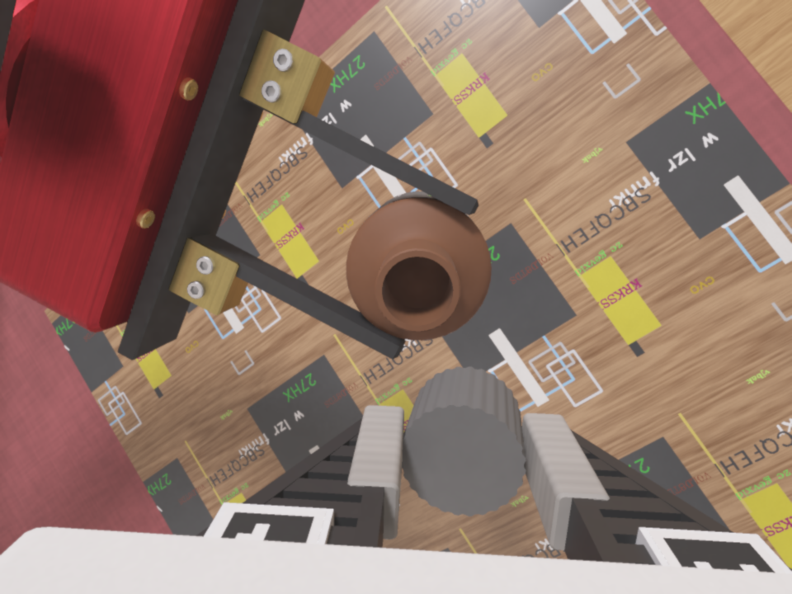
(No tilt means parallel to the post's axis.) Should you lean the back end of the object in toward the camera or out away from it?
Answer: away
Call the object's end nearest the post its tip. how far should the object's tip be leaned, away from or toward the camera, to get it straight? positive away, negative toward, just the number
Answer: -2°
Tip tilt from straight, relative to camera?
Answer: 2° away from the camera.
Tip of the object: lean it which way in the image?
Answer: Left
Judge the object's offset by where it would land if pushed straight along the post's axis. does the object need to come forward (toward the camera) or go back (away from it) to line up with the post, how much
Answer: forward, 31.3 mm
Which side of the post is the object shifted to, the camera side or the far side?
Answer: The far side, 31.3 mm.
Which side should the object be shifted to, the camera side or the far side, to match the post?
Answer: The camera side, 31.3 mm.
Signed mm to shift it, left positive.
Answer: 8.2 mm
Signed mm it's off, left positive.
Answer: -8.2 mm
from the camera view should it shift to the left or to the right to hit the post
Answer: to the left
